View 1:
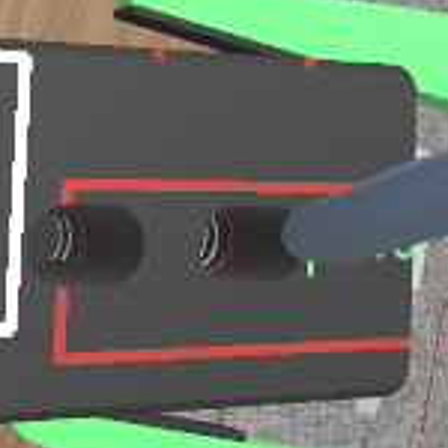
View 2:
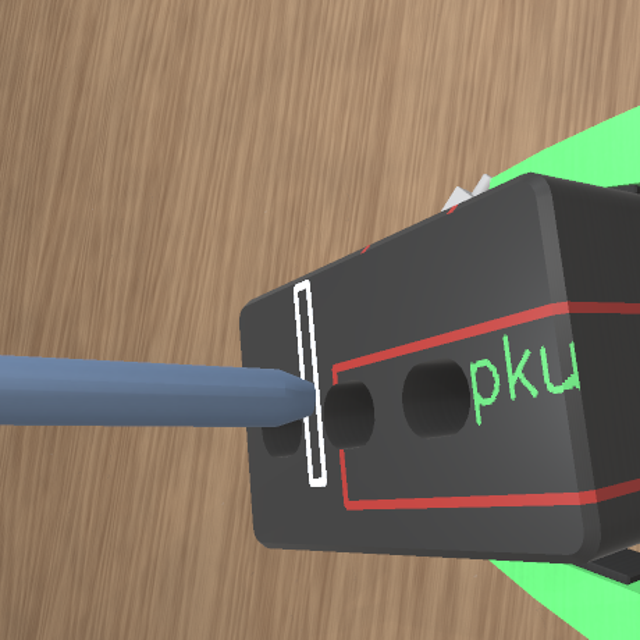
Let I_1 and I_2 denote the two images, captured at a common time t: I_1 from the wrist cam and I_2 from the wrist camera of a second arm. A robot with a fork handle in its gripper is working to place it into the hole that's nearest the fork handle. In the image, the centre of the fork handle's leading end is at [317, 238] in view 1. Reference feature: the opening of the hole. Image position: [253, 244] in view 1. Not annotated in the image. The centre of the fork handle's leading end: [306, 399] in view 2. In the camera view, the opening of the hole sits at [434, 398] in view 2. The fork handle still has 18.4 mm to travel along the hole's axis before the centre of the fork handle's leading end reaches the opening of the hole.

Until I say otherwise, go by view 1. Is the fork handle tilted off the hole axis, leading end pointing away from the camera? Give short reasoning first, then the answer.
If it were straight, the fork handle would be seen about 26° from end-on
It's seen about 16° from end-on
Its rear end leans 26 - 16 = 10° toward the camera, so its leading end points away from the camera
Answer: Yes
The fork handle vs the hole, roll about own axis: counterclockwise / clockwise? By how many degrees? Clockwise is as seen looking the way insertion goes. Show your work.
Across its leading end, its midline runs from [315, 254] to [318, 223]
Matched to the hole, that would run from [317, 254] to [317, 222]
So it's rolled about 6° clockwise
Answer: Clockwise, 6°
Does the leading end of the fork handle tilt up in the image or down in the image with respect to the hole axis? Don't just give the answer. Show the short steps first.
Leading end at [317, 238]
30 mm back along its center line: [396, 210]
If it were straight, that would be at [443, 247]
The difference has a component of 32.6 px up in the image
At about 9.8 px/mm, that's 32.6 / 9.8 = 3.3 mm
Its rear end leans asin(3.3 / 30) = 6° that way, so its leading end points down in the image
Answer: Down
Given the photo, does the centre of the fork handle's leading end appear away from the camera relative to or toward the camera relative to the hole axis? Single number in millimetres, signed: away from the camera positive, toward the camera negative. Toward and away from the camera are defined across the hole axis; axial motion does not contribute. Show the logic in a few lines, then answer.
View 1: leading end at [317, 238], hole at [253, 244]
View 2: leading end at [306, 399], hole at [434, 398]
Let g be the gap along the axis, d the offset away from view 1's camera, and s the offset downward in view 1
s ≈ -1.3 mm
In view 1 it looks 7.4 mm out along the axis: 0.4 g + 0.92 d + 0.01 s = 7.4
In view 2 it looks 14.4 mm out along the axis: 0.79 g - 0.62 d + 0.01 s = 14.4
Solving: g = 18.3 mm, d = 0.1 mm
Answer: 0.1
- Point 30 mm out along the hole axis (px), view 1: [360, 253]
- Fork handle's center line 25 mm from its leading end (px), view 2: [46, 391]
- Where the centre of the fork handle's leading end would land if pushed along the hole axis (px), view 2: [434, 388]
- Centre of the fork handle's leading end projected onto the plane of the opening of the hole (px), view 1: [254, 234]
